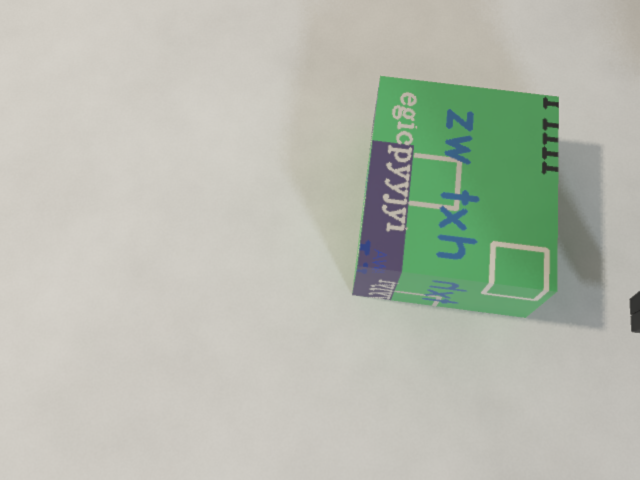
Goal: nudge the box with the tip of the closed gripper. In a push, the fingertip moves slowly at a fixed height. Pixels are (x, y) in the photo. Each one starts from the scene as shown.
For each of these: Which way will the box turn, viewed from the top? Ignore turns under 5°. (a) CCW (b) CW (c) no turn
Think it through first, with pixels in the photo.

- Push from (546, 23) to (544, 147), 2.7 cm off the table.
Center of mass: (453, 197)
Looking along the push, its line passes 3.4 cm left of the center of mass.
Pushing on the left turns it clockwise.
Answer: b

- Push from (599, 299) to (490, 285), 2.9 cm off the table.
Center of mass: (453, 197)
Looking along the push, its line passes 3.8 cm left of the center of mass.
Pushing on the left turns it clockwise.
Answer: b

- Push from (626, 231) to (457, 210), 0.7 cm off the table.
Center of mass: (453, 197)
The line of the push goes through the center of mass.
That leaves almost no lever to turn it.
Answer: c

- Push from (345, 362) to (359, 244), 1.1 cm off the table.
Center of mass: (453, 197)
Looking along the push, its line passes 3.5 cm left of the center of mass.
Pushing on the left turns it clockwise.
Answer: b

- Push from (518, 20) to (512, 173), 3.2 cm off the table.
Center of mass: (453, 197)
Looking along the push, its line passes 2.0 cm left of the center of mass.
Pushing on the left turns it clockwise.
Answer: b
